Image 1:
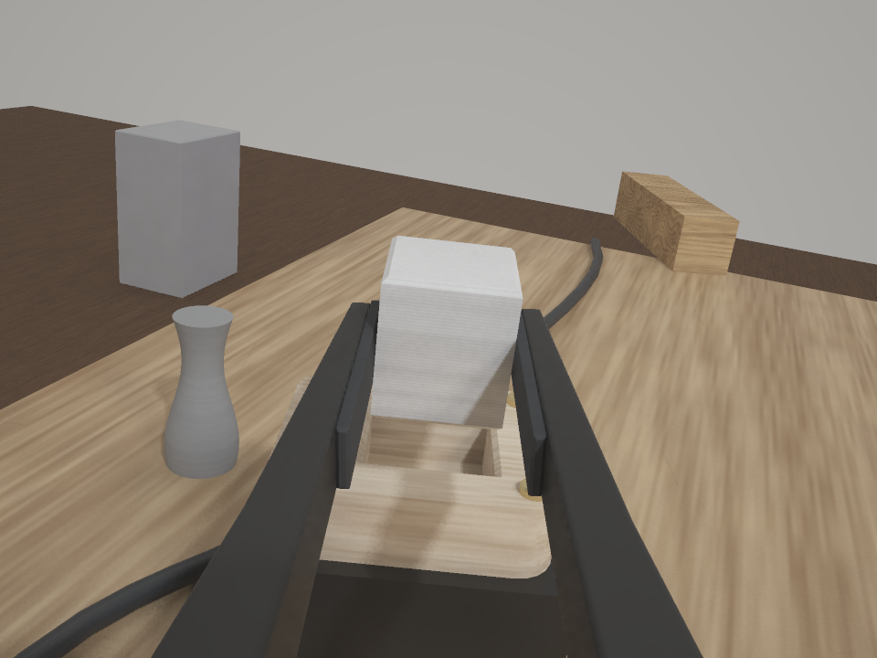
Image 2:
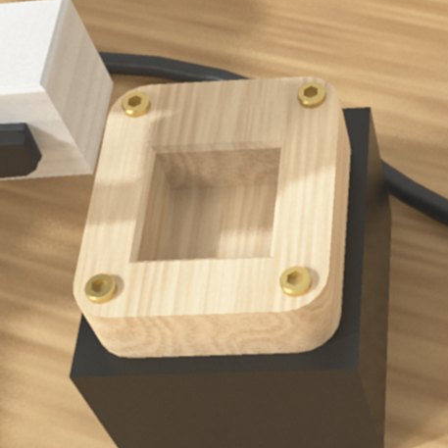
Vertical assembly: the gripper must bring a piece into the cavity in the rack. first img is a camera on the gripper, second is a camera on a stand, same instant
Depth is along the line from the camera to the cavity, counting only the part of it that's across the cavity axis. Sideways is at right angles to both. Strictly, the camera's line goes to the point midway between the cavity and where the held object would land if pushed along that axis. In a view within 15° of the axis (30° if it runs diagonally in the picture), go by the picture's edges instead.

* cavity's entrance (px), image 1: (431, 434)
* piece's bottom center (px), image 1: (437, 394)
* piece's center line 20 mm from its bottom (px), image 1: (451, 278)
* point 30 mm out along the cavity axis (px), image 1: (448, 290)
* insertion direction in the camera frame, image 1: [-0.11, 0.92, 0.37]
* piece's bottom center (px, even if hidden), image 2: (50, 134)
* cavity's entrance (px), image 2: (209, 199)
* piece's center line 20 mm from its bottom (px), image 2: (3, 56)
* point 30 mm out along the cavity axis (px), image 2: (167, 93)
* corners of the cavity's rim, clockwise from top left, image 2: (154, 150), (280, 144), (269, 252), (135, 258)
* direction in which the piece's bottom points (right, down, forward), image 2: [0.15, 0.59, 0.79]
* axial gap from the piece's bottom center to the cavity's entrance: 20 mm
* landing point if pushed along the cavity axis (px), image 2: (86, 202)
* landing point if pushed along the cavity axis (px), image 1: (424, 501)
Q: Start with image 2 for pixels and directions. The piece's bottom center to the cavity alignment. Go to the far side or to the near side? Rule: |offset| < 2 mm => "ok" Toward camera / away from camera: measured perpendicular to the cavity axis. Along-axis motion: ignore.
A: near side
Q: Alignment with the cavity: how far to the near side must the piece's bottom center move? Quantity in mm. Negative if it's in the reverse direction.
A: 11
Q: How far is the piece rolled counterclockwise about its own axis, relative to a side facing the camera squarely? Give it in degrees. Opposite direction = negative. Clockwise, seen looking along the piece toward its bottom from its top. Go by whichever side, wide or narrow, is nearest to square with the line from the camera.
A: -34
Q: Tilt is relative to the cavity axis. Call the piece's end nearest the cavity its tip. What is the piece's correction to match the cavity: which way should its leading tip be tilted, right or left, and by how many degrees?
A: Left, 2 degrees
